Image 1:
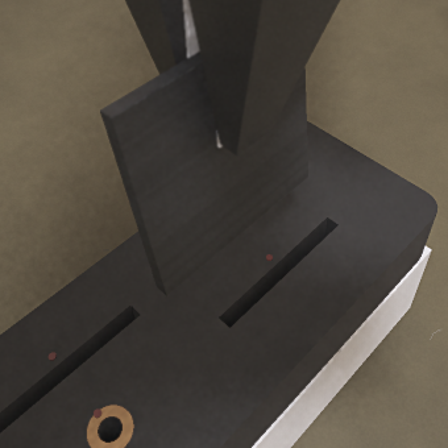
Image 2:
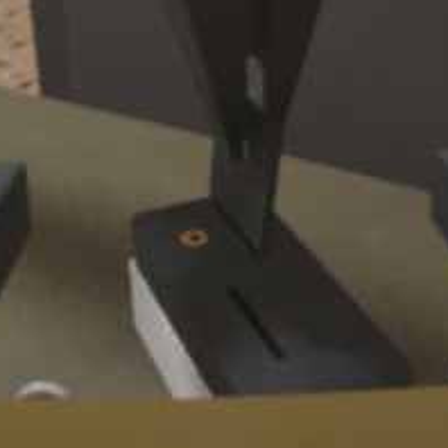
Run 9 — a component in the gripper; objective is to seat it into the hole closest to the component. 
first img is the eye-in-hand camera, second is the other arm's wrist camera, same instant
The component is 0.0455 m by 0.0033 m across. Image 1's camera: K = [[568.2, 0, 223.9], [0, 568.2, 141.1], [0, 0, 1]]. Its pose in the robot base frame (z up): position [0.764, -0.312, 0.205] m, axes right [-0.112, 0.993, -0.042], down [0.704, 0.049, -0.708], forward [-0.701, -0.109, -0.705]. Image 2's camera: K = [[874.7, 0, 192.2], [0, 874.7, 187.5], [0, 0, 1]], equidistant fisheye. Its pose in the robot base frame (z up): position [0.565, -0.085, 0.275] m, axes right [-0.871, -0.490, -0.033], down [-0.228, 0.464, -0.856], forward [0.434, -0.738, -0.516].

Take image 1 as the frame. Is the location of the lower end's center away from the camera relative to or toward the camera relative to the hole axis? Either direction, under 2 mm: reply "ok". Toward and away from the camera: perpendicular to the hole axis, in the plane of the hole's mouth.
Toward

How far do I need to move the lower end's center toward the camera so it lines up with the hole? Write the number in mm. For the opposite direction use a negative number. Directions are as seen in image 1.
-12

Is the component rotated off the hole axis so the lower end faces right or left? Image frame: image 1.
Right

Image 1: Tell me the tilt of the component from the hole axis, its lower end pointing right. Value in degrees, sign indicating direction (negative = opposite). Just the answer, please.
+5

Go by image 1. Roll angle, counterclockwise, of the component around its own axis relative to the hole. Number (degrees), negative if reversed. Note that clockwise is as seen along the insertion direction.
0

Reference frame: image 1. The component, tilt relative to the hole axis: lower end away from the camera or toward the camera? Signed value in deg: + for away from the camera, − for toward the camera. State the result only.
-4

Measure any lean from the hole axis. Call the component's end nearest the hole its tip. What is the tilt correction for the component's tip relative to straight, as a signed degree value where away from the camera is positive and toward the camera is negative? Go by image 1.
+4°
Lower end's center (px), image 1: x=238, y=228
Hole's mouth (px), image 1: x=282, y=268
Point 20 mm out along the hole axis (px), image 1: x=284, y=226
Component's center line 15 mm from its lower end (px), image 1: x=231, y=181
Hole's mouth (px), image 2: x=254, y=321
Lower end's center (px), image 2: x=236, y=221
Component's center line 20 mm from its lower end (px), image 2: x=242, y=172
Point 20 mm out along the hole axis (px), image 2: x=255, y=278
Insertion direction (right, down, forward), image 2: [0.03, 0.86, 0.52]
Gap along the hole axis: 35 mm
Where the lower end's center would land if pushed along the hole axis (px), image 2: x=237, y=296
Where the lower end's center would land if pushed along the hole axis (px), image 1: x=241, y=305

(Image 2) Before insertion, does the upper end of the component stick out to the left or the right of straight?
right

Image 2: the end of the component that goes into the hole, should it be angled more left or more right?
right
